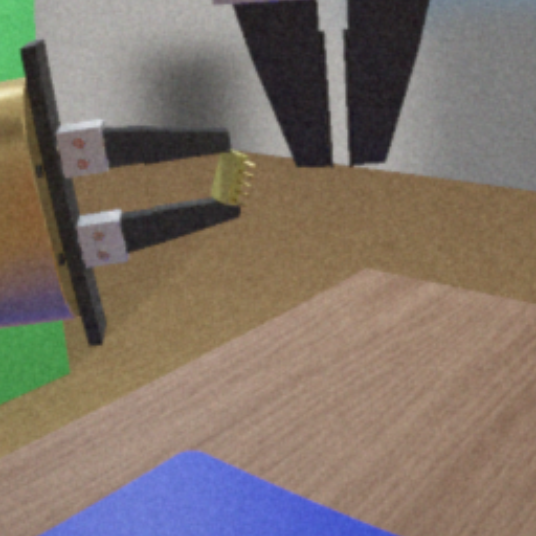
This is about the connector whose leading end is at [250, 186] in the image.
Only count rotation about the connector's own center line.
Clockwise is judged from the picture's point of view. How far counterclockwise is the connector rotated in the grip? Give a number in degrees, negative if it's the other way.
-24.2

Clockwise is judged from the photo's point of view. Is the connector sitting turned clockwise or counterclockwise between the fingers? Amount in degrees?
24.2 degrees clockwise

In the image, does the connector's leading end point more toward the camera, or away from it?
toward
